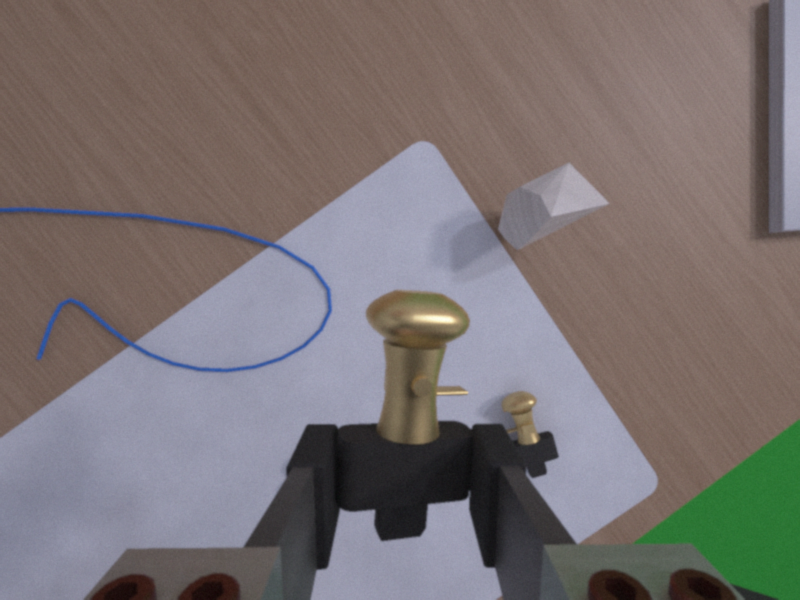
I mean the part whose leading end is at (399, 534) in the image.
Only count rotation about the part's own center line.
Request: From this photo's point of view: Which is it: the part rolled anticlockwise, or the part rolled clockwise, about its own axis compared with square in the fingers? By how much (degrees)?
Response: Anticlockwise, 16°
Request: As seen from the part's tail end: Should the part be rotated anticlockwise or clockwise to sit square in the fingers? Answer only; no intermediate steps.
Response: Clockwise
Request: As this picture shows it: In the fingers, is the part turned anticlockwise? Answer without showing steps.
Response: Yes
